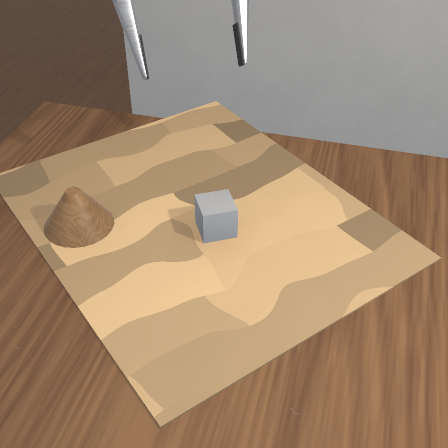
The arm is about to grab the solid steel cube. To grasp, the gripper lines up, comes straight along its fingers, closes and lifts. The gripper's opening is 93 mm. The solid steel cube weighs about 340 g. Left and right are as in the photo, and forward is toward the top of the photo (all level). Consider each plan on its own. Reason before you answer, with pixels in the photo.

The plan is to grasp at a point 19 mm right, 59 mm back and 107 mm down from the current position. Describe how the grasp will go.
Open fingertips: [170, 206] and [258, 189]
Their height above the table: 33 mm
Way in: clear.
The fingers overlap it by 6 mm from their tips.
Width at the pads: 35 mm
Once gripped, the pads press on it head-on.
Weight: about 340 g
Center of mass: [216, 216]
The pads can hold that.
Answer: It's held firmly, and lifts cleanly.

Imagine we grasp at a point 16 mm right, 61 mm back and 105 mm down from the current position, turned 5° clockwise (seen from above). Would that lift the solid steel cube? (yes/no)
Open fingertips: [165, 203] and [256, 191]
Their height above the table: 34 mm
Way in: clear.
The fingers overlap it by 5 mm from their tips.
Width at the pads: 35 mm
Once gripped, the pads press on it head-on.
Weight: about 340 g
Center of mass: [216, 216]
The pads can hold that.
Answer: yes

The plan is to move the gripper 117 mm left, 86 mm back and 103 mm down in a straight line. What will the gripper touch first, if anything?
Path of the gripper's tip: [195, 72] to [73, 211]
Height above the table: 139 mm to 36 mm
Nothing is in the way.
Answer: Nothing

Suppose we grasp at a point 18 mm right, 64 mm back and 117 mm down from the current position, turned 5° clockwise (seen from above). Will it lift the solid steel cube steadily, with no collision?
Open fingertips: [168, 215] and [258, 202]
Their height above the table: 23 mm
Way in: clear.
The fingers overlap it by 17 mm from their tips.
Width at the pads: 35 mm
Once gripped, the pads press on it head-on.
Weight: about 340 g
Center of mass: [216, 216]
The pads can hold that.
Answer: Yes.

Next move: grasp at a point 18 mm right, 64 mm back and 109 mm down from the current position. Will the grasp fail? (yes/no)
Open fingertips: [169, 211] and [257, 193]
Their height above the table: 30 mm
Way in: clear.
The fingers overlap it by 10 mm from their tips.
Width at the pads: 35 mm
Once gripped, the pads press on it head-on.
Weight: about 340 g
Center of mass: [216, 216]
The pads can hold that.
Answer: no

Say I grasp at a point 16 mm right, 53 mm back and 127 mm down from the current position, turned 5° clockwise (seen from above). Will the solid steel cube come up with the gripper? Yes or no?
Open fingertips: [167, 215] and [255, 203]
Their height above the table: 12 mm
Way in: clear.
The fingers overlap it by 13 mm from their tips.
Width at the pads: 35 mm
Once gripped, the pads press on it head-on.
Weight: about 340 g
Center of mass: [216, 216]
The pads can hold that.
Answer: Yes

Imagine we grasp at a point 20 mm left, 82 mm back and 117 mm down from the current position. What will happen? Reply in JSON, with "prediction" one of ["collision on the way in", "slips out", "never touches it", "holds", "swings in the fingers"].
Open fingertips: [128, 229] and [219, 211]
Their height above the table: 22 mm
Way in: a finger hits the solid steel cube at [216, 191].
Answer: {"prediction": "collision on the way in"}

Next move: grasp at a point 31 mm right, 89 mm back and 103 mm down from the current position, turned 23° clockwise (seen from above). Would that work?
Open fingertips: [179, 211] and [275, 216]
Their height above the table: 36 mm
Way in: clear.
The fingers overlap it by 4 mm from their tips.
They meet a corner or a slope.
That's too steep for friction to hold.
Answer: No.
